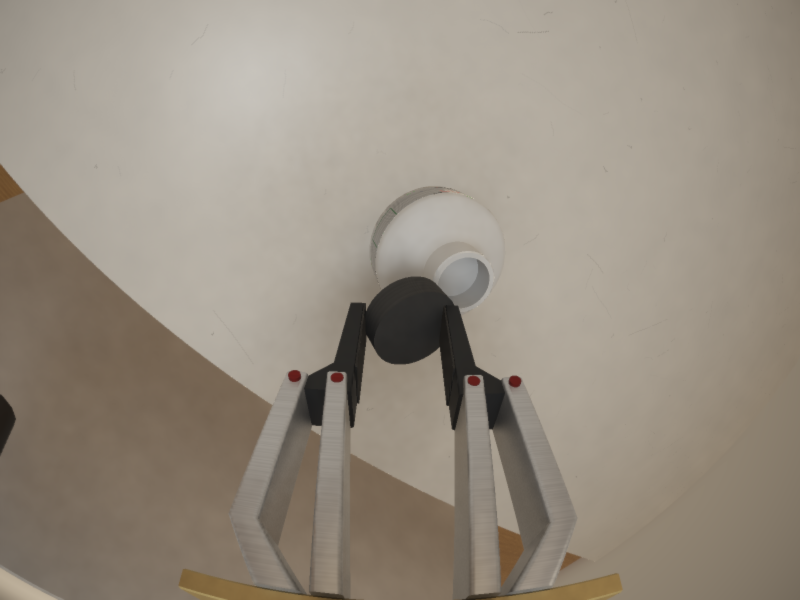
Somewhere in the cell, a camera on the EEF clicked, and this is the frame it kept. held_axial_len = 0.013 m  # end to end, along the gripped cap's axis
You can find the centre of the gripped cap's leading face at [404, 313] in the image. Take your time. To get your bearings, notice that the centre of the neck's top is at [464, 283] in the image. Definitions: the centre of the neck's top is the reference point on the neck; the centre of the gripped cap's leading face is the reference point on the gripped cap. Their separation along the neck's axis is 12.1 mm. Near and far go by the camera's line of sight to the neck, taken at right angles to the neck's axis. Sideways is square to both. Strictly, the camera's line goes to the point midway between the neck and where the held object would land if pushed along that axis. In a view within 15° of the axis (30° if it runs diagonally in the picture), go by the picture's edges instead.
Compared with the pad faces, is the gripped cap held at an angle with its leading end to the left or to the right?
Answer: left
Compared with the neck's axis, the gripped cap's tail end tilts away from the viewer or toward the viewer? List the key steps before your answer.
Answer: If it were straight, the gripped cap would be seen about 33° from end-on
It's seen about 46° from end-on
Its tail end leans 46 - 33 = 13° away from the viewer, so its leading end points toward the viewer
So: away
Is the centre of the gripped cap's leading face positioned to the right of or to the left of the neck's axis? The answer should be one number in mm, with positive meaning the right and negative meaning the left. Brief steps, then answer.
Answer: Leading end at [404, 313], neck at [464, 283]
Gap along the axis ≈ 12.1 mm
Pushed straight on, it lands at [398, 301]
Its miss has a component of 64.4 px to the left
Scale that way ≈ 1.95 px/mm
Offset = 64.4 / 1.95 = 33.0 mm
So: -33.0
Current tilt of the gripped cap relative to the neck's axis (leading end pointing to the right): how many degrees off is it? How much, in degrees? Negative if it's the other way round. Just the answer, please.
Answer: -5
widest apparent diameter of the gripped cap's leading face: 87 px
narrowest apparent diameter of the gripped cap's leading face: 61 px
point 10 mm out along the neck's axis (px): [471, 292]
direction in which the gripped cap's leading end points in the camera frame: [-0.40, -0.55, 0.74]
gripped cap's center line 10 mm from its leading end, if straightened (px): [409, 324]
